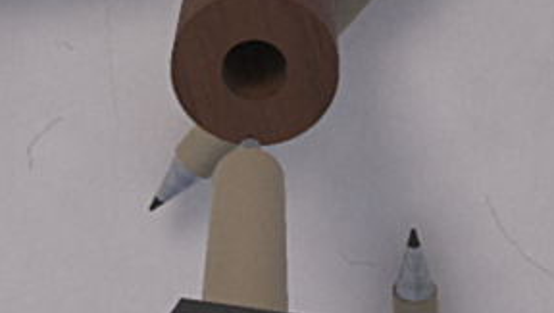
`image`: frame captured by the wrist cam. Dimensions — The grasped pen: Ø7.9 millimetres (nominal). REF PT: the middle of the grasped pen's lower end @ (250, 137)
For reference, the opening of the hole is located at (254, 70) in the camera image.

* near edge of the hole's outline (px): (256, 39)
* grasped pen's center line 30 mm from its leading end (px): (246, 259)

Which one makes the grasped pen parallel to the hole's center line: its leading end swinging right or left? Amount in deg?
0 degrees

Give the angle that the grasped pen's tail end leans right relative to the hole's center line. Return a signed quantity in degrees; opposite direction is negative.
0
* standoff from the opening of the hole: 9.3 mm

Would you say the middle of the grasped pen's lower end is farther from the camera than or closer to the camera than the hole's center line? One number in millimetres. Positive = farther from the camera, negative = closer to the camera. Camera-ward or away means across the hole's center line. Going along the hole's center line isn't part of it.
+4.4

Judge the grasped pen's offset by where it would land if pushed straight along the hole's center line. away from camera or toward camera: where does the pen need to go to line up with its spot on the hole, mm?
toward camera, 4.4 mm
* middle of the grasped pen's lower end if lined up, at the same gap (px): (252, 103)

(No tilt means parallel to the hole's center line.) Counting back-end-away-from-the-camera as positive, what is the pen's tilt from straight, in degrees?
-5 degrees

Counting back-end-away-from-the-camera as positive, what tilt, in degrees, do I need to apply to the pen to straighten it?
5 degrees
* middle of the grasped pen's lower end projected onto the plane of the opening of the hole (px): (252, 103)
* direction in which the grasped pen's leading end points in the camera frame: [0.04, -0.25, 0.97]
